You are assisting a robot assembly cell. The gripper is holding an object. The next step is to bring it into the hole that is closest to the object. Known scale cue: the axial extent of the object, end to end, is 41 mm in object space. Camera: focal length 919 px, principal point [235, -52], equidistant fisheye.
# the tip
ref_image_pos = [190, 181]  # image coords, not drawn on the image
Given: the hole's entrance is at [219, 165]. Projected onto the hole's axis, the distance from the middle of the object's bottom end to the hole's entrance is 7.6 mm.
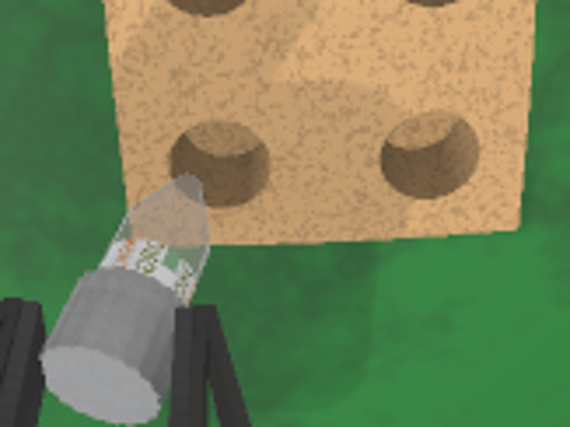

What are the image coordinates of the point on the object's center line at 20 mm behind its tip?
[149, 273]
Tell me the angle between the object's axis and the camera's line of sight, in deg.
46
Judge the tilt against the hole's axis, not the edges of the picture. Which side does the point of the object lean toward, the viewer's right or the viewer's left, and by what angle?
The viewer's right, 11°
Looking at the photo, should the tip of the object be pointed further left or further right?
It should be pointed further left.
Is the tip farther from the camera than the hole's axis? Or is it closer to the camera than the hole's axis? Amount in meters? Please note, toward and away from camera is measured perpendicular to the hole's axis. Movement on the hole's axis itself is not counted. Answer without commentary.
0.0007 m closer
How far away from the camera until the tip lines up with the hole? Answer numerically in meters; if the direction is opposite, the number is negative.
0.0007
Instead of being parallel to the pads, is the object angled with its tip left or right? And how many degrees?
15 degrees right
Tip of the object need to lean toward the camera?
No
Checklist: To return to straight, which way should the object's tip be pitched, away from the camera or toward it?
The tip should be pitched 13° away from the camera.
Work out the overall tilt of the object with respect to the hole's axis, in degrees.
17
